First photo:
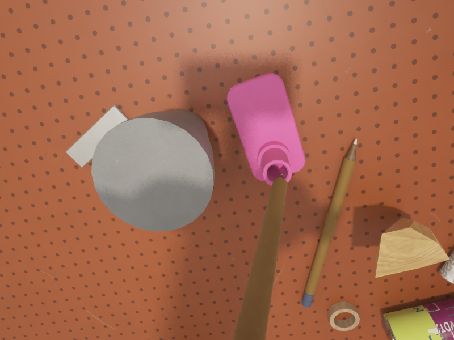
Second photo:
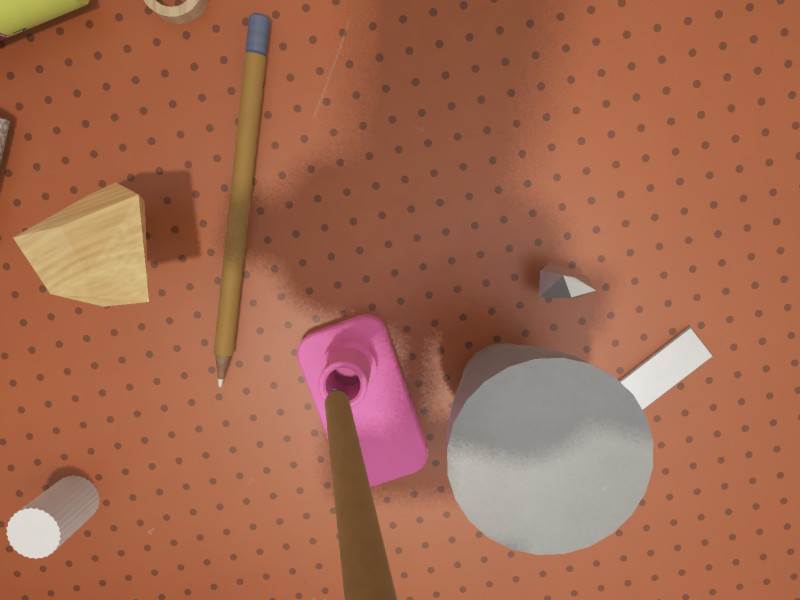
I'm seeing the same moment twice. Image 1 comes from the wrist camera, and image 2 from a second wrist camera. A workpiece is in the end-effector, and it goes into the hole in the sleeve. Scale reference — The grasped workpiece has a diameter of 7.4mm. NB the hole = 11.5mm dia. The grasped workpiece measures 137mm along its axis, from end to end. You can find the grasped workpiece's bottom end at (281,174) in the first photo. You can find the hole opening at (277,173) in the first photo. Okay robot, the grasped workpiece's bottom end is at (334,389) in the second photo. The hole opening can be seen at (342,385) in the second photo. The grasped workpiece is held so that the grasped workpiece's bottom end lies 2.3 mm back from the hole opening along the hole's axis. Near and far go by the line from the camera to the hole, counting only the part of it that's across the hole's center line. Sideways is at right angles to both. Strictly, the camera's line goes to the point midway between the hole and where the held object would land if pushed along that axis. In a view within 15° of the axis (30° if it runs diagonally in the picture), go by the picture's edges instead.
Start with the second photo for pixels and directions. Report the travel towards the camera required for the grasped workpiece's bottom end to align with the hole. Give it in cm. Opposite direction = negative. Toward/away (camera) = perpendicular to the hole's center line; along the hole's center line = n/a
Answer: 0.14
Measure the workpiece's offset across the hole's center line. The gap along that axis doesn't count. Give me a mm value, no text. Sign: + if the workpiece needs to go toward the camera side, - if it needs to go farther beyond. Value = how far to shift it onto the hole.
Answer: 1.4
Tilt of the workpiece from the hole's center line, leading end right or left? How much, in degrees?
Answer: 9° left
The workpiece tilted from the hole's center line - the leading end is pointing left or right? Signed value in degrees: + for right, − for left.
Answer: -9
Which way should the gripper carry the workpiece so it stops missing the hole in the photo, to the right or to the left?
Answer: It should carry it to the right.
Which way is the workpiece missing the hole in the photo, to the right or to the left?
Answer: It's missing it to the left.
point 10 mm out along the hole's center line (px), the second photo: (339,394)
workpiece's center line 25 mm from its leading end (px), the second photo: (339,416)
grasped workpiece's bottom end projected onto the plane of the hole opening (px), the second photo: (335,387)
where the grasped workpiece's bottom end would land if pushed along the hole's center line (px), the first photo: (281,172)
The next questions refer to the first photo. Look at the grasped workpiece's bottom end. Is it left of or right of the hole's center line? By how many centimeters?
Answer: 0.23 cm right
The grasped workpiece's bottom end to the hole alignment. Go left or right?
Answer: left
